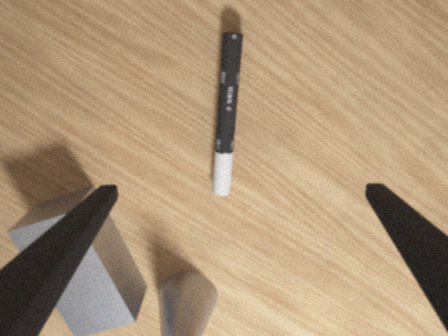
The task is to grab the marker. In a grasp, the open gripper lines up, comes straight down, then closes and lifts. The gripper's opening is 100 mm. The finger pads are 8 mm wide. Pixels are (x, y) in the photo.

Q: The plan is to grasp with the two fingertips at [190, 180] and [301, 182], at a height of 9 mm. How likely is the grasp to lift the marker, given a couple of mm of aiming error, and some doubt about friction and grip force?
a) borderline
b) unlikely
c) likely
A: a
